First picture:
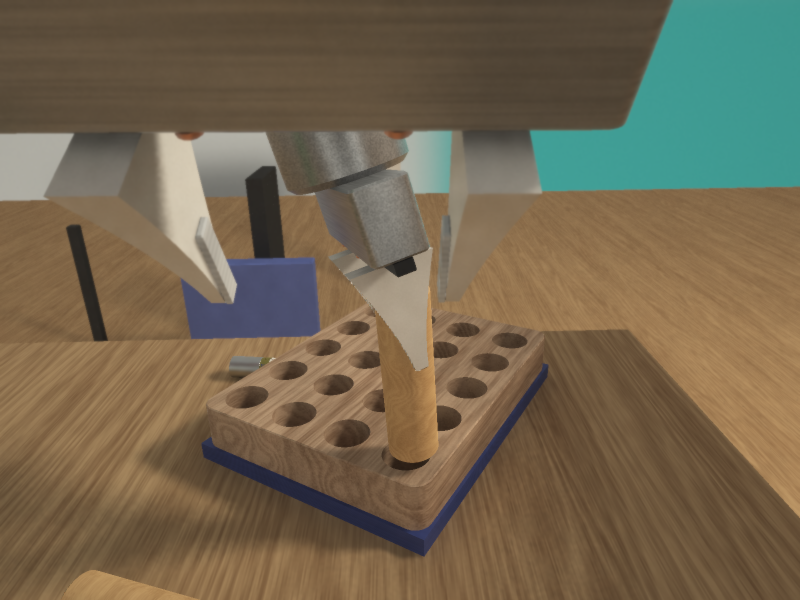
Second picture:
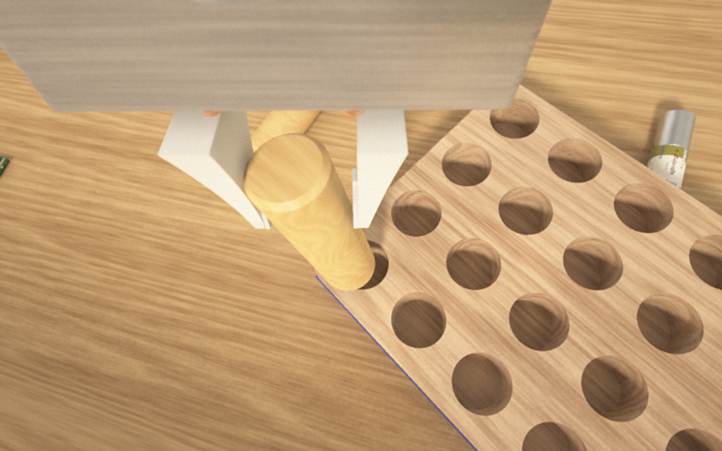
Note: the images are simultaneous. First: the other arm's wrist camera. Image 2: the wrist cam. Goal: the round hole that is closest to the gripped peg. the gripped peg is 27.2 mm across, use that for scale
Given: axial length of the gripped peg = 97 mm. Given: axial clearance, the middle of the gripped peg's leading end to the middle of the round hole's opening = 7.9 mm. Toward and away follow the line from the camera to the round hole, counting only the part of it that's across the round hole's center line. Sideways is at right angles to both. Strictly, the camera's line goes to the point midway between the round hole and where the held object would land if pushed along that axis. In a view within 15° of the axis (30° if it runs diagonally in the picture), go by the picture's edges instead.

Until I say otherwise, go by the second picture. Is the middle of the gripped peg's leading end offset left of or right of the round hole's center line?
Left
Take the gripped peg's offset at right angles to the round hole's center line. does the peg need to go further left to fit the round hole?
no
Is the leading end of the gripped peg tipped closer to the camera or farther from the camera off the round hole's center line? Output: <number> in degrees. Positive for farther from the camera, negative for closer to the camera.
-4
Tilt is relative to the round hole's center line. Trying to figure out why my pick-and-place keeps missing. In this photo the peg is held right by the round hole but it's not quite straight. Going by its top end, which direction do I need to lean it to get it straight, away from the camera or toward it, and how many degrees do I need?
Toward the camera, 4°
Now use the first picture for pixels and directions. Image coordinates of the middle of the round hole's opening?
(406, 454)
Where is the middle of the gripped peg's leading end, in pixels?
(413, 448)
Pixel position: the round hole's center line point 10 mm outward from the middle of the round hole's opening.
(405, 439)
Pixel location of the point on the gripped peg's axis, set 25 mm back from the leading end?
(410, 411)
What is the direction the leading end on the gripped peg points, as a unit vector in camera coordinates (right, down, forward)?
[0.07, 0.90, 0.43]
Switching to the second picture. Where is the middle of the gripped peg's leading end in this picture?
(349, 265)
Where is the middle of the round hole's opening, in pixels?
(363, 264)
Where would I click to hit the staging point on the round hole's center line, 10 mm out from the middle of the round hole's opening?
(360, 259)
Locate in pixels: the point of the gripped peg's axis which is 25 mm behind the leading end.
(338, 249)
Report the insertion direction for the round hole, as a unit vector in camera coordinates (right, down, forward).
[0.13, 0.33, 0.93]
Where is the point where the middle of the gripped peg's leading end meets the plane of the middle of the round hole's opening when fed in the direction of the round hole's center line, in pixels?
(351, 269)
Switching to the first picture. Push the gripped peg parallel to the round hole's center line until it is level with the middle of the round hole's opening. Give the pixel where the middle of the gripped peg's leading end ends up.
(413, 459)
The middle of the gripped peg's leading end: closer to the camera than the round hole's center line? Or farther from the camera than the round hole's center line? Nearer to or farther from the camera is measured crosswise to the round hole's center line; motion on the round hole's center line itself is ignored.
Closer
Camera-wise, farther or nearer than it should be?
Nearer
